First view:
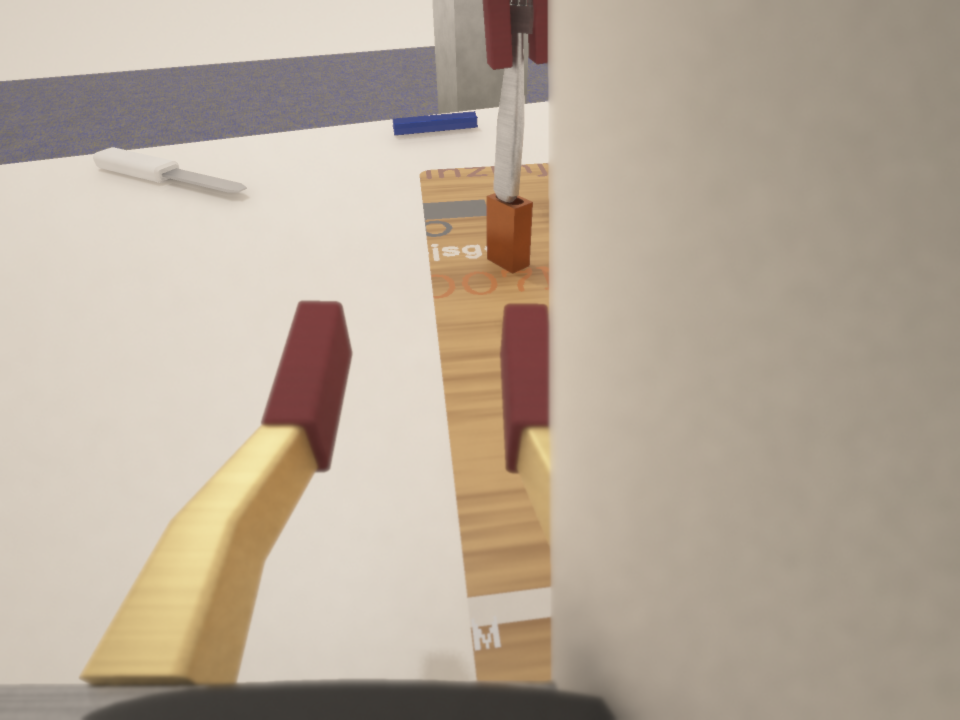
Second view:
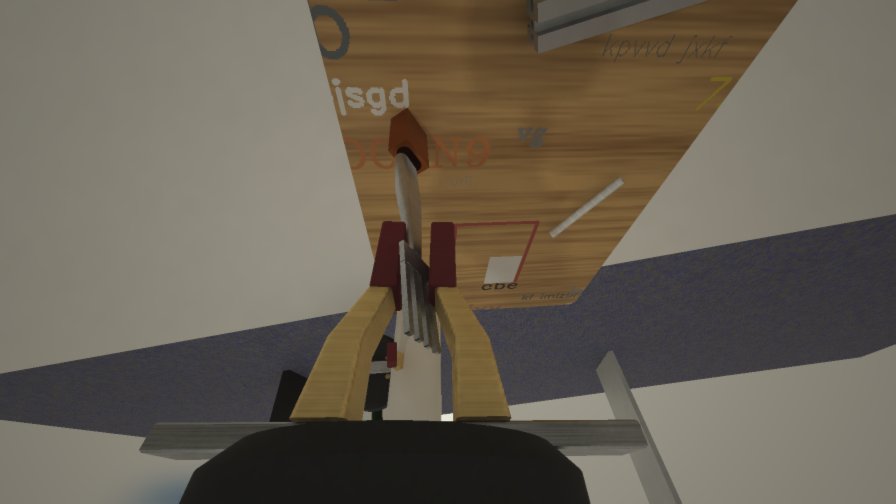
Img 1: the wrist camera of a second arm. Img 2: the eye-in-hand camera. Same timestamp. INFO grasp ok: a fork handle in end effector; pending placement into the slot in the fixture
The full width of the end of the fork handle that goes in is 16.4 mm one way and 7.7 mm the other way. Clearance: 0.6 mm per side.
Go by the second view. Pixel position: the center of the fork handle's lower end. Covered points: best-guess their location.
[405, 162]
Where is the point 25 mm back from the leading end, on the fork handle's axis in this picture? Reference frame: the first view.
[508, 149]
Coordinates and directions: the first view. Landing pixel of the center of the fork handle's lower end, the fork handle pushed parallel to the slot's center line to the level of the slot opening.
[505, 200]
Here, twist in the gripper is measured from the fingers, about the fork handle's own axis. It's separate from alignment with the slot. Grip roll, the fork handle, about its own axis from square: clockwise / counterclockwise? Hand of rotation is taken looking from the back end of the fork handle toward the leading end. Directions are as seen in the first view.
Counterclockwise
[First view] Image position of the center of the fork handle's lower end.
[505, 199]
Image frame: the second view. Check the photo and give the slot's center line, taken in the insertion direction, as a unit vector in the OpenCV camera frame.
[-0.09, -0.77, 0.64]
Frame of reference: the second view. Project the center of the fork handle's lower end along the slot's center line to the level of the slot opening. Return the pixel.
[405, 161]
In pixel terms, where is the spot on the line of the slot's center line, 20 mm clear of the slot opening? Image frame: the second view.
[409, 181]
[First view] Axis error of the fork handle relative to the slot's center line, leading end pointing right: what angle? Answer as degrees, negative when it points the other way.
-3
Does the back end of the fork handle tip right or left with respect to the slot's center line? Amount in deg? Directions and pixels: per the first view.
3° right
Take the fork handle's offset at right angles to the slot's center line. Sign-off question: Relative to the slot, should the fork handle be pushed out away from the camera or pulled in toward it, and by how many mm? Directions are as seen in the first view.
Out away from the camera, 1.8 mm
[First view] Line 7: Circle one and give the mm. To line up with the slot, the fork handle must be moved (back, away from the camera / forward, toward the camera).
Back, away from the camera, 1.8 mm
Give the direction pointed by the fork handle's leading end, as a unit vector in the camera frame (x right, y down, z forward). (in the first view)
[-0.04, 0.83, 0.56]
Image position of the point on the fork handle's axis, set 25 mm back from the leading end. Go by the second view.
[407, 186]
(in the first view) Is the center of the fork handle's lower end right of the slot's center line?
No
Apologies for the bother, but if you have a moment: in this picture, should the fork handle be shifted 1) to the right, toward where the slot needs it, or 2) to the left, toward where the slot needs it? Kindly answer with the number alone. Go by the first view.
1
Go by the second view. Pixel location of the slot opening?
[409, 159]
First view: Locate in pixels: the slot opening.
[509, 198]
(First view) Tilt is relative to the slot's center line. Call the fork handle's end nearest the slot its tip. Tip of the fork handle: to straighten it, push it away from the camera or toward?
Away
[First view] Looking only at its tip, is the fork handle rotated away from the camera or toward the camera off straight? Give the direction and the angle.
Toward the camera, 6°
